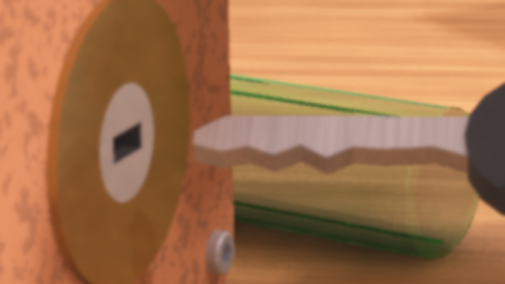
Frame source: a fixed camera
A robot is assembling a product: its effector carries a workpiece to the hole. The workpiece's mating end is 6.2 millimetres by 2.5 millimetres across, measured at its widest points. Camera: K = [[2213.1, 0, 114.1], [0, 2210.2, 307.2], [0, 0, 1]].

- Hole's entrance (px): (127, 142)
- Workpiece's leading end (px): (195, 145)
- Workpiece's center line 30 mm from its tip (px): (494, 147)
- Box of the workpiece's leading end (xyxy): [192, 130, 197, 161]
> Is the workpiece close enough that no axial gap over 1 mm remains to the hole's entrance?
No
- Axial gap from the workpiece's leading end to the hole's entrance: 7.0 mm
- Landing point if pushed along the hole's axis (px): (133, 139)
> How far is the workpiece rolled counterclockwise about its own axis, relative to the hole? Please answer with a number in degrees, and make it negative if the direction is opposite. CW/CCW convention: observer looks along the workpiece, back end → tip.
+29
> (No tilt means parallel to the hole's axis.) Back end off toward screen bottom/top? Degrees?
Toward screen top, 5°
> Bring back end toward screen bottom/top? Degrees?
Toward screen bottom, 5°
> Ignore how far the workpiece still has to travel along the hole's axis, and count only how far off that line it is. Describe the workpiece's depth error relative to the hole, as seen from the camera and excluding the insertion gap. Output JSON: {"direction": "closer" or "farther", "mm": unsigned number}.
{"direction": "farther", "mm": 1.4}
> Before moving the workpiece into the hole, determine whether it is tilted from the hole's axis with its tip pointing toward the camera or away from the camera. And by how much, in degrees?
Toward, 16°
